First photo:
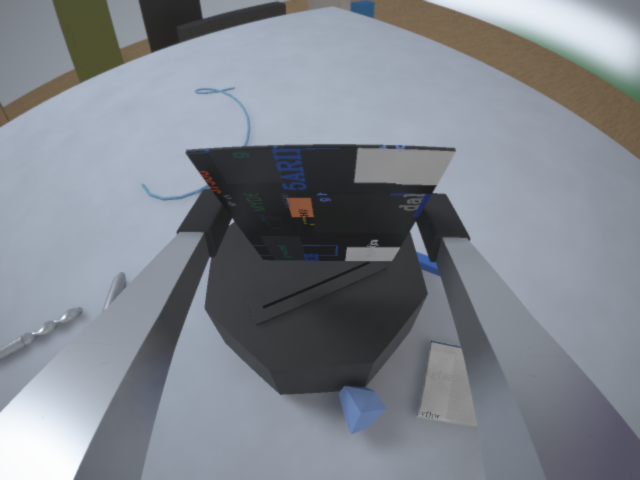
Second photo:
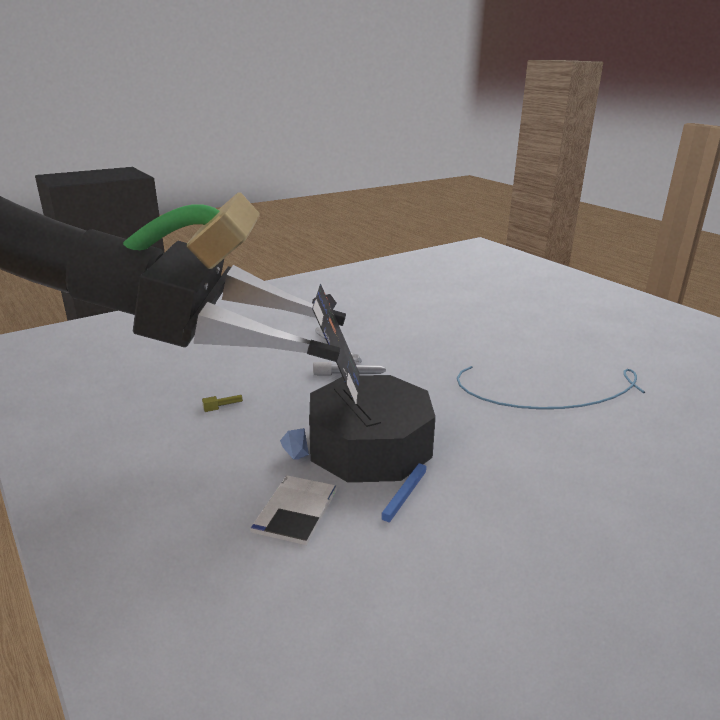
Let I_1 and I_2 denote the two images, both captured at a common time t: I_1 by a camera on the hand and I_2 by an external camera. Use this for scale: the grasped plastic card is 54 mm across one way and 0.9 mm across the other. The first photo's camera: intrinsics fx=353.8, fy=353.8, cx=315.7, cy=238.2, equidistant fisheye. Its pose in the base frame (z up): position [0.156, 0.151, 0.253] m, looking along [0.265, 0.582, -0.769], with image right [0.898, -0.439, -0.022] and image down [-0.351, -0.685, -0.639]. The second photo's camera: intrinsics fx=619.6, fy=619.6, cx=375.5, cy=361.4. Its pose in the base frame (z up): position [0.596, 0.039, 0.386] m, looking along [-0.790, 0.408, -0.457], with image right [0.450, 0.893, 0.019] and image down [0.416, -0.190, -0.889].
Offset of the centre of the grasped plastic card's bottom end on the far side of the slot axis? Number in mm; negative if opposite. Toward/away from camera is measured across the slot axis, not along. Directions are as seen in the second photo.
-4.0
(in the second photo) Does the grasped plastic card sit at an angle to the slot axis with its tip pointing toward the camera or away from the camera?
toward
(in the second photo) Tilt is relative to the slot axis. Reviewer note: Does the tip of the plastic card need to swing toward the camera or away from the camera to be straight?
The tip needs to swing 2.0° away from the camera.
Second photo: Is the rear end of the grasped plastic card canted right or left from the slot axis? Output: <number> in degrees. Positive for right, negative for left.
-21.6
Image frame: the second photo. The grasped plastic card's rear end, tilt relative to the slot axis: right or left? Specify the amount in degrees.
left, 21.6°
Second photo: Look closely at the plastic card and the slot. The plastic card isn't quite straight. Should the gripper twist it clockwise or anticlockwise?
anticlockwise
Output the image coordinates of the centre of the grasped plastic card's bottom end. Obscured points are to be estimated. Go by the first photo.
(327, 260)
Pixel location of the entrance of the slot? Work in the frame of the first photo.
(318, 284)
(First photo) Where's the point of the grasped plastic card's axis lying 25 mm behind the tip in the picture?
(326, 242)
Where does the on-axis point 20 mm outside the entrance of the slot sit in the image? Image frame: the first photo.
(317, 258)
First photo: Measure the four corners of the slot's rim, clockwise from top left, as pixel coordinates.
(264, 305), (367, 261), (369, 263), (265, 308)
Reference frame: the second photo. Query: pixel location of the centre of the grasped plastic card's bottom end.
(357, 388)
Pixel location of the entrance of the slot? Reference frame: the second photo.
(356, 404)
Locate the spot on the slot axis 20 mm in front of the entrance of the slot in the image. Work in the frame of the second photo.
(356, 383)
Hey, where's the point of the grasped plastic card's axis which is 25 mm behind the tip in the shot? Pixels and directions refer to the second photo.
(346, 362)
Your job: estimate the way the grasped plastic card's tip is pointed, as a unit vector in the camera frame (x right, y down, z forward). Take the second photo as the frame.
[0.35, 0.84, 0.41]
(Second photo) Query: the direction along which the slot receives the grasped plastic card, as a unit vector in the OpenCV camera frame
[-0.02, 0.89, 0.46]
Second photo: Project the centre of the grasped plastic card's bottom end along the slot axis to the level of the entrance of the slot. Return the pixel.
(357, 406)
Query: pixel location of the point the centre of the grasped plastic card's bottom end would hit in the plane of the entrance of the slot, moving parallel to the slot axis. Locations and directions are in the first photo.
(327, 282)
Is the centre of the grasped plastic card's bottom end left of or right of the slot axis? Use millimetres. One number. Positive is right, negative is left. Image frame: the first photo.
+4.0
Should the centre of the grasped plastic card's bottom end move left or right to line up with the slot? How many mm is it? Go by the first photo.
left, 4.0 mm
